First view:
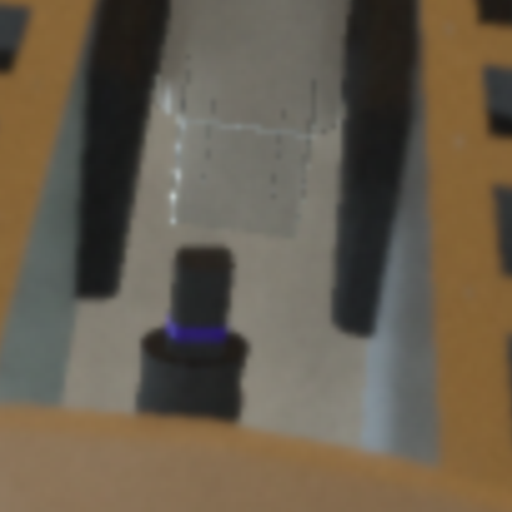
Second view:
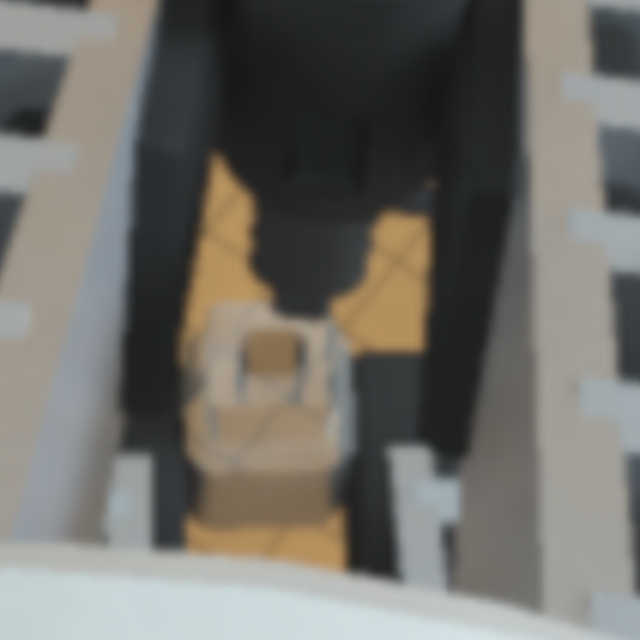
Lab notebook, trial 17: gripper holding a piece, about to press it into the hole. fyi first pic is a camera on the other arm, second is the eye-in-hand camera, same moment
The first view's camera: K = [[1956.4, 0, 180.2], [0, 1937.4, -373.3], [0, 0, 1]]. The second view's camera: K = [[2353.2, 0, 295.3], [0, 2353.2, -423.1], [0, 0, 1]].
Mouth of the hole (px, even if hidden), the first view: (237, 195)
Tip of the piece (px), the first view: (205, 257)
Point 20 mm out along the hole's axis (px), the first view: (208, 444)
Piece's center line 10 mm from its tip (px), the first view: (190, 384)
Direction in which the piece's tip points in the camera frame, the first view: [0.08, -0.93, -0.36]
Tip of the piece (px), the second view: (301, 301)
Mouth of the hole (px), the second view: (273, 352)
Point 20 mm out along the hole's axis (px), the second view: (284, 236)
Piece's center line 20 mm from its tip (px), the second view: (318, 187)
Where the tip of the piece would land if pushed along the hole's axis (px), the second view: (297, 333)
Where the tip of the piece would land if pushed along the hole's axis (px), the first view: (213, 180)
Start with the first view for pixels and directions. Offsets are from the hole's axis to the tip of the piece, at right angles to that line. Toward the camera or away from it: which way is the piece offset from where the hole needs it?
Away
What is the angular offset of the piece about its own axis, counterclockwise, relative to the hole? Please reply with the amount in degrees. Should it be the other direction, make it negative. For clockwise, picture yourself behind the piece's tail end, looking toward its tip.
-9
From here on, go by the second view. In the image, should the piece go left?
Yes
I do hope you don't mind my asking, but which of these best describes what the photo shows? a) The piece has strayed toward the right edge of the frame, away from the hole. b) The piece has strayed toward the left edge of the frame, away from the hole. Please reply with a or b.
a
